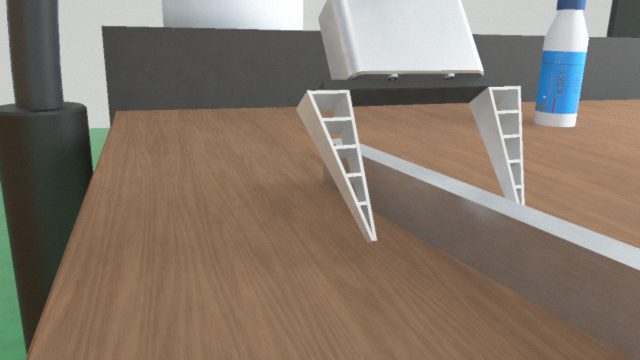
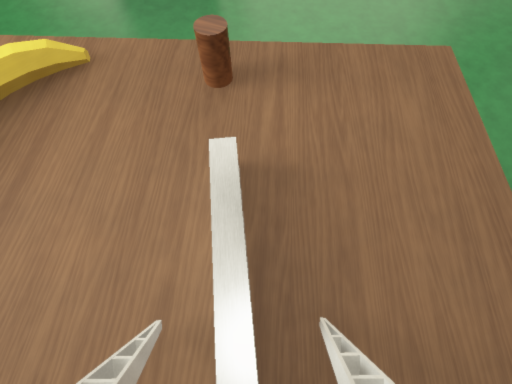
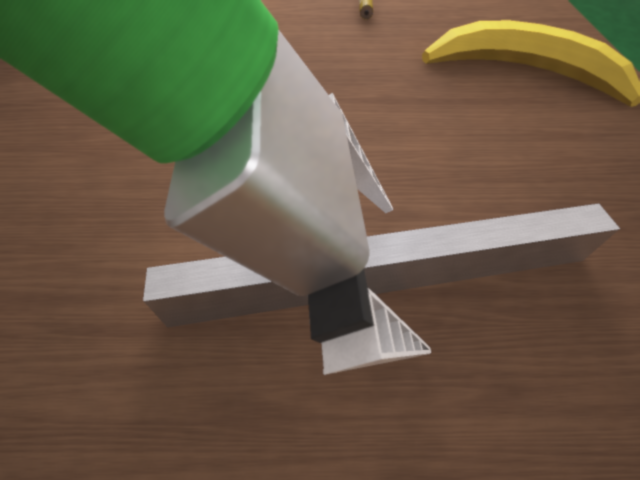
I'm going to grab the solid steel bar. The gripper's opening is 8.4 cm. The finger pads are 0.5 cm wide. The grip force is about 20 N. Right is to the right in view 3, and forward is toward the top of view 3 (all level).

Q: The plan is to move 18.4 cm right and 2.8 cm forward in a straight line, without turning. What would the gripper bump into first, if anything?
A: Nothing
